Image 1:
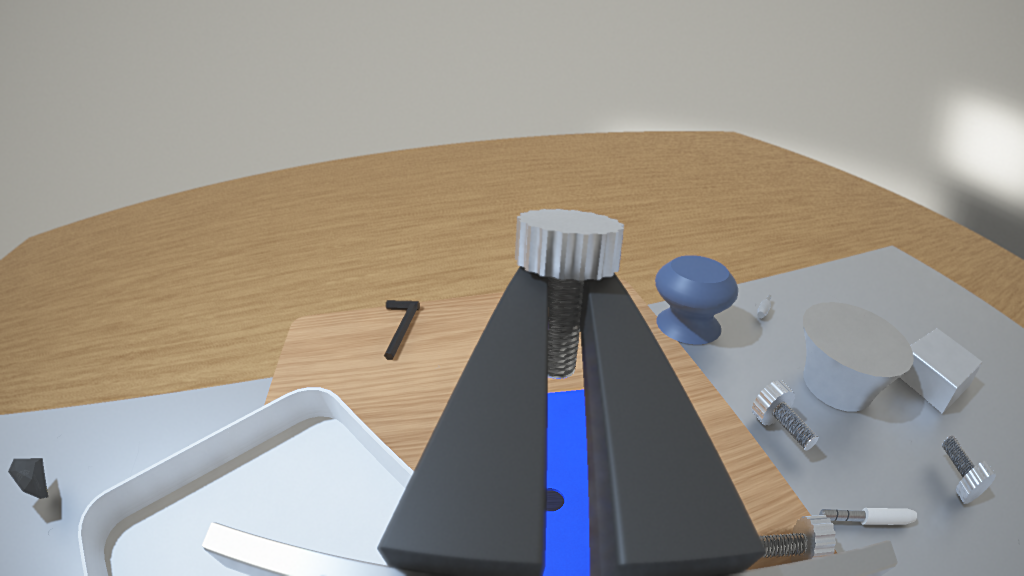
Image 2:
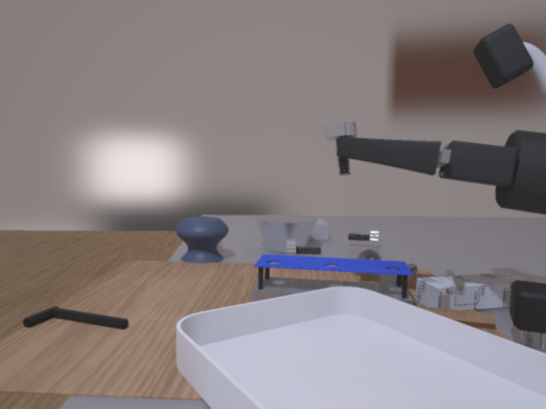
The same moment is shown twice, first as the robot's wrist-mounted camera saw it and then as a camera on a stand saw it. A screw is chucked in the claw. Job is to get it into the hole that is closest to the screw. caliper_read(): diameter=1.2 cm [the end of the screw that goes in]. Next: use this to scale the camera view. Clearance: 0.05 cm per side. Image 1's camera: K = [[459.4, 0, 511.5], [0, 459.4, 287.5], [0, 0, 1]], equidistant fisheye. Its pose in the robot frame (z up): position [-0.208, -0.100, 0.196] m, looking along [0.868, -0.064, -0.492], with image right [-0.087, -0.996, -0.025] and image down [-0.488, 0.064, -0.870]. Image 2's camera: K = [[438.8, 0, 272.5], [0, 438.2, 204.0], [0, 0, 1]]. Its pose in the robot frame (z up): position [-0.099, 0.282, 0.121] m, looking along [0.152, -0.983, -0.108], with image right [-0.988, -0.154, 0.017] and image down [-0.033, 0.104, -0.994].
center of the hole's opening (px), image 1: (549, 499)
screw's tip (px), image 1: (556, 369)
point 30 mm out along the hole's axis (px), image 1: (552, 457)
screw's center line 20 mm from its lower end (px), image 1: (562, 309)
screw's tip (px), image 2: (345, 175)
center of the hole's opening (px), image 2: (332, 265)
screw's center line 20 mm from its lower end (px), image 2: (342, 153)
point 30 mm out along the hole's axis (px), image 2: (333, 233)
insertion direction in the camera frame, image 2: [-0.02, 0.99, 0.11]
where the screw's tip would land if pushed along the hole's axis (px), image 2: (342, 266)
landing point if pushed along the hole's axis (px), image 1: (548, 517)

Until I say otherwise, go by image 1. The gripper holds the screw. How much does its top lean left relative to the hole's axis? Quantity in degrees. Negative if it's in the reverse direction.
-3.4

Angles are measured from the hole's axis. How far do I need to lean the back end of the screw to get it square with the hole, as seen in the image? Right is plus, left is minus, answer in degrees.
-3.4°

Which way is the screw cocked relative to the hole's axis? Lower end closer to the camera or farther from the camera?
closer

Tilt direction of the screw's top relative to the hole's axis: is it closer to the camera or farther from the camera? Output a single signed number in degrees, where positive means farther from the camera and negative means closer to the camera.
8.4

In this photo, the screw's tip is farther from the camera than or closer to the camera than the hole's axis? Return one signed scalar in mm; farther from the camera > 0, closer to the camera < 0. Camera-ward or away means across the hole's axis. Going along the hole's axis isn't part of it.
-9.4
